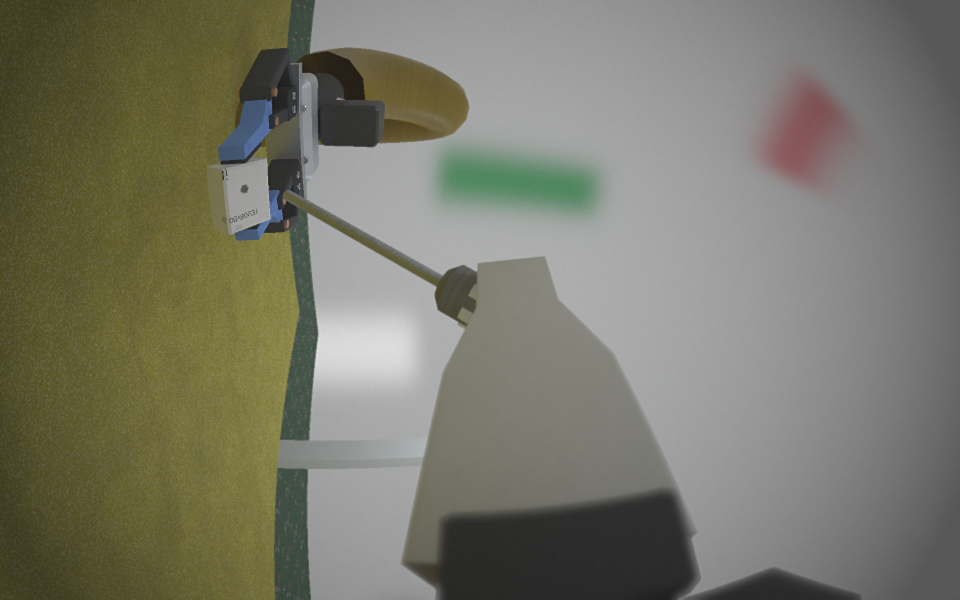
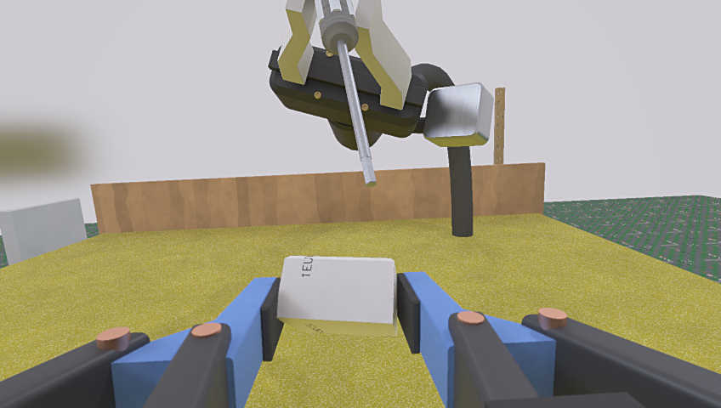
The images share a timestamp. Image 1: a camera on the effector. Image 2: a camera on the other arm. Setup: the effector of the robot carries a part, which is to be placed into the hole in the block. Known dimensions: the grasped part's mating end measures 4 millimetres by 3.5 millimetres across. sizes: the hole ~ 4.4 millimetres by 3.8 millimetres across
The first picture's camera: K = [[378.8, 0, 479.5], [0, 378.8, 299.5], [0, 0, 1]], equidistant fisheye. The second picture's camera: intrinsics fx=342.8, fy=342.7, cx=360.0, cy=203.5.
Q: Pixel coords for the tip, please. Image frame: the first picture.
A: [286, 194]
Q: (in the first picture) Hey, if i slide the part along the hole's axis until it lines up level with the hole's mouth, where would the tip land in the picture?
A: [245, 184]
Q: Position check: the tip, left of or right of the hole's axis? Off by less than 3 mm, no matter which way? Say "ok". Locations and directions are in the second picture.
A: ok
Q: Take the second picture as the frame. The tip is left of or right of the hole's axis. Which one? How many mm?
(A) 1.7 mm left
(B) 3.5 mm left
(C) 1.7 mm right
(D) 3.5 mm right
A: C
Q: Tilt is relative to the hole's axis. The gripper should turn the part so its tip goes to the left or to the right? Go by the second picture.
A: So the tip goes to the left.
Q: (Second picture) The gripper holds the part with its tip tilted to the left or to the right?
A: The tip is tilted to the right.
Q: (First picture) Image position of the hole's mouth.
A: [244, 189]
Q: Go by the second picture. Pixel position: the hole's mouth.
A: [359, 272]
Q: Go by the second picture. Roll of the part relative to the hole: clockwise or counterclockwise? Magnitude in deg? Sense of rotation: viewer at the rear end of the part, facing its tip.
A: Can't tell exactly from this view: probably between 17° clockwise and 12° counterclockwise. I'd look again from closer, or from another side.
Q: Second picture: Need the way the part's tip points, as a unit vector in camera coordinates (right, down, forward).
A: [0.17, 0.87, -0.46]
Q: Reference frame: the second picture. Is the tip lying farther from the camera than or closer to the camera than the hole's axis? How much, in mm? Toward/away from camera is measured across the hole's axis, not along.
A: 0.8 mm closer
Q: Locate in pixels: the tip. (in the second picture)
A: [371, 184]
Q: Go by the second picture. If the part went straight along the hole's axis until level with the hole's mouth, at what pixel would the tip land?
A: [365, 271]
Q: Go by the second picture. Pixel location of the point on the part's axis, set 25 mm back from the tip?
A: [358, 125]
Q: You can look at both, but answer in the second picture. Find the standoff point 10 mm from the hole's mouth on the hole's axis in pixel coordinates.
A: [362, 240]
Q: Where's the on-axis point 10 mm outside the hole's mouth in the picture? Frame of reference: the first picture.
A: [257, 192]
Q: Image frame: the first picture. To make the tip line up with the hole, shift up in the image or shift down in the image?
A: Down
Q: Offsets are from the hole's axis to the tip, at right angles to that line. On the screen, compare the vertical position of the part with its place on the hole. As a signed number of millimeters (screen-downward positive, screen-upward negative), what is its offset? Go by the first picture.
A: -1.9 mm
